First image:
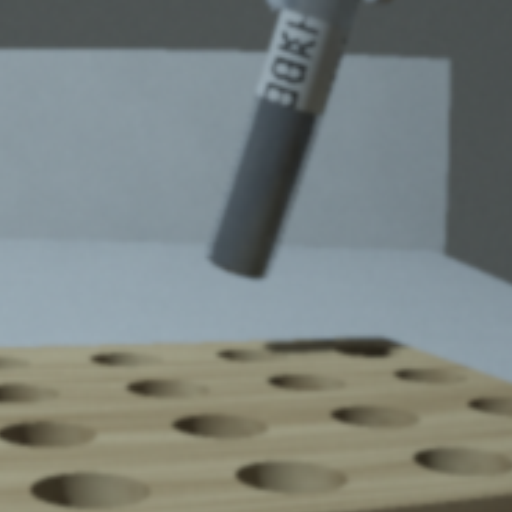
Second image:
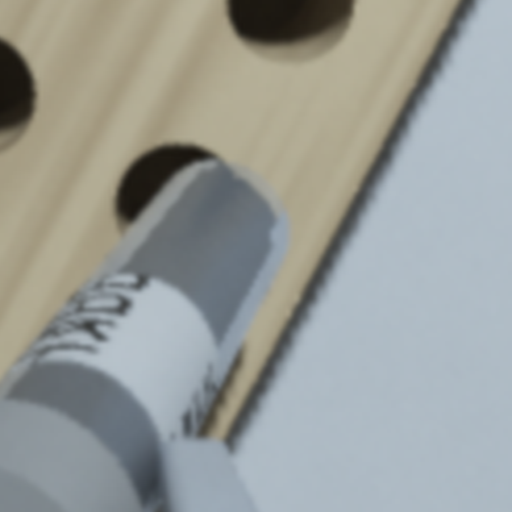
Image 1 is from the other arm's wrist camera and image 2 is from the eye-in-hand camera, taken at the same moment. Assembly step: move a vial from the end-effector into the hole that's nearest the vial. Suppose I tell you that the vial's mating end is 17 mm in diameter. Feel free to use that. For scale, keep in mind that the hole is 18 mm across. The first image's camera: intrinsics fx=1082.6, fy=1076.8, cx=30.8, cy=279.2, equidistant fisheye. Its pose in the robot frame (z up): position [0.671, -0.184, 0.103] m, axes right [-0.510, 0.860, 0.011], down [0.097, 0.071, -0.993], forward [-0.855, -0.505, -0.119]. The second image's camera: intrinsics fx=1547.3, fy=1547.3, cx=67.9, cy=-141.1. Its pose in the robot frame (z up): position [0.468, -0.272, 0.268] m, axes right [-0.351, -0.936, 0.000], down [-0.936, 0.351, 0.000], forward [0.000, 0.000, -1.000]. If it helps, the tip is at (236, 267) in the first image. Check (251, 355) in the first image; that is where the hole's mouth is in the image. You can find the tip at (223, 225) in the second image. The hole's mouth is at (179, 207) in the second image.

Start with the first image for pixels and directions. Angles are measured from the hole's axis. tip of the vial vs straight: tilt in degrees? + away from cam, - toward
+7.7°
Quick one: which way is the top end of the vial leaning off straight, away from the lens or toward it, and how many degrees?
Toward the lens, 7.7°
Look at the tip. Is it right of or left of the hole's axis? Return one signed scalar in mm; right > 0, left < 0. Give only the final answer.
-4.7
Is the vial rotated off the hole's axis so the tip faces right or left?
Left
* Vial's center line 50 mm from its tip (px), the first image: (298, 75)
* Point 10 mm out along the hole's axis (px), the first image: (253, 316)
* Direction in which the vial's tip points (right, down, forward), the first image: [-0.26, 0.92, 0.29]
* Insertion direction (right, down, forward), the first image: [-0.01, 0.99, 0.12]
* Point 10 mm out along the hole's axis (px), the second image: (184, 224)
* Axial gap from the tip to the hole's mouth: 22.0 mm
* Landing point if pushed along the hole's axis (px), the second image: (207, 187)
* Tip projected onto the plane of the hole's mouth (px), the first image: (233, 354)
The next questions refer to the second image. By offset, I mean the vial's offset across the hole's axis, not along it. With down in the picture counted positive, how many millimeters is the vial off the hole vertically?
-2.7 mm
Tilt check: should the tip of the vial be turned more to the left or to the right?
left
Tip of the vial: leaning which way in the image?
Right
